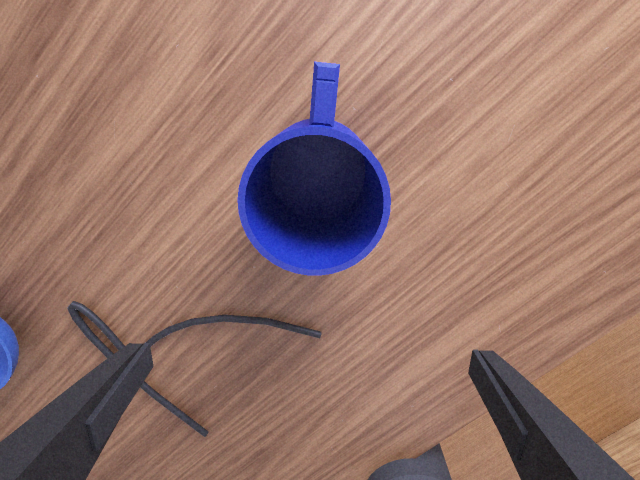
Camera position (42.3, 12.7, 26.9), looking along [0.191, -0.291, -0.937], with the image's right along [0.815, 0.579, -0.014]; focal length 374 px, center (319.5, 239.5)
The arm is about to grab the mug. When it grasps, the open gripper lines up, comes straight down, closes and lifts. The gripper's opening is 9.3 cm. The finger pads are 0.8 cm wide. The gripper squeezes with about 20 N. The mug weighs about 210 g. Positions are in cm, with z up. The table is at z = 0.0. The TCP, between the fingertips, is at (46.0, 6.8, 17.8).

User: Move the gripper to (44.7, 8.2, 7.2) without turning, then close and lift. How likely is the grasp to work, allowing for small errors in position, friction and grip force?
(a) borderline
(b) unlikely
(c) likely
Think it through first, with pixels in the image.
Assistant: Open fingertips: (227, 199) and (398, 202)
Their height above the table: 7.2 cm
Way in: clear.
The fingers overlap it by 2.2 cm from their tips.
Width at the pads: 7.3 cm
Once gripped, the pads press on it head-on.
Weight: about 210 g
Center of mass: (317, 173), 0.9 cm horizontally from the middle of where it's gripped
The pads can hold that.
Answer: c

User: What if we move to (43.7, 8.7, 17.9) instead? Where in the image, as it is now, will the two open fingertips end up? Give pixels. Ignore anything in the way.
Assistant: (104, 264) and (454, 271)

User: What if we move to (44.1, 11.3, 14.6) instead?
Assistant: (204, 171) and (488, 176)

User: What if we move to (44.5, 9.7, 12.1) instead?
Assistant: (210, 197) and (439, 201)

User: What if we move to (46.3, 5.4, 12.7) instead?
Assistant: (195, 303) and (410, 307)
